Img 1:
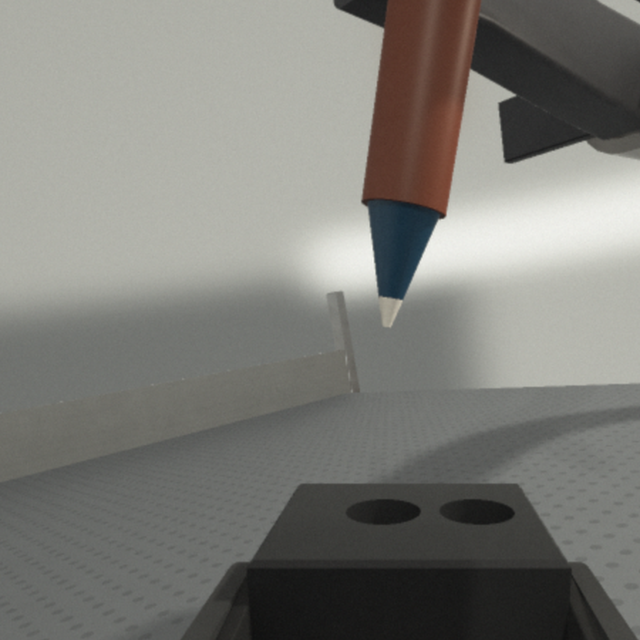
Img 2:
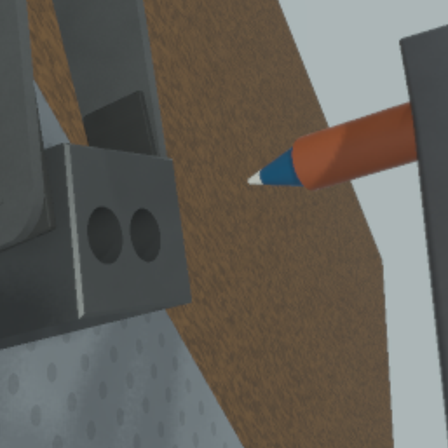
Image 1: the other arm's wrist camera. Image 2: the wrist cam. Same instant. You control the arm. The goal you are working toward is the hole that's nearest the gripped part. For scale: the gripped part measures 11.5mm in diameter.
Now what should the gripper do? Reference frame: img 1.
Swing the gripped part's back end 9 degrees to the left, pivoting on its leading end. Move the gripped part 1 mm to the left and 5 mm away from the viewer. Then slide it straight in.
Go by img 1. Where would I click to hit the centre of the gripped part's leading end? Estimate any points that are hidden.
[386, 326]
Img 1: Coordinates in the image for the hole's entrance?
[383, 511]
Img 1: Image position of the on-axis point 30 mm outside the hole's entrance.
[381, 319]
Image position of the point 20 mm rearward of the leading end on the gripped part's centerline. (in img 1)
[408, 174]
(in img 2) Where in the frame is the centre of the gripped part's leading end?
[249, 181]
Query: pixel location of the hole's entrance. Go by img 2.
[145, 234]
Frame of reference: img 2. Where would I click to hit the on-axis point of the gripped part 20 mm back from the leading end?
[325, 158]
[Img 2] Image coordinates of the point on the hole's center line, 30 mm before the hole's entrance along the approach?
[259, 202]
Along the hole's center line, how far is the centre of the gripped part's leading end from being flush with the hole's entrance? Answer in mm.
29 mm
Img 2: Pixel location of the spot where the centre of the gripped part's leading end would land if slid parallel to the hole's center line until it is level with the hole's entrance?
[140, 213]
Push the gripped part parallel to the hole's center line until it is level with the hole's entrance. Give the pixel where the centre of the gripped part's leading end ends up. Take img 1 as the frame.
[388, 522]
